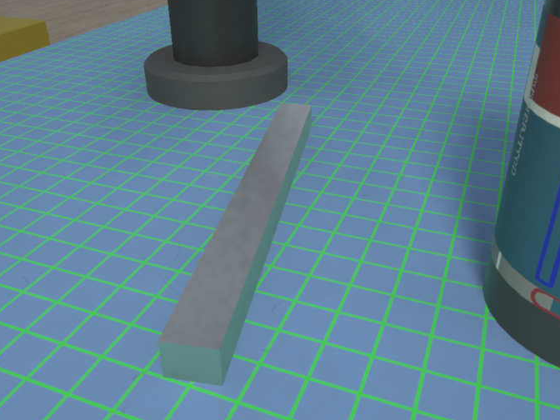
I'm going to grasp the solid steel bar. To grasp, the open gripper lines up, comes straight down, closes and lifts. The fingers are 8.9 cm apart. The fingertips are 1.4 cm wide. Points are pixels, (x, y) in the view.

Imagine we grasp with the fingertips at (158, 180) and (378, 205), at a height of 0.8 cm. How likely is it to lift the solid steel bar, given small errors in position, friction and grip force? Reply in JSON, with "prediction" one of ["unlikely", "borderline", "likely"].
{"prediction": "likely"}
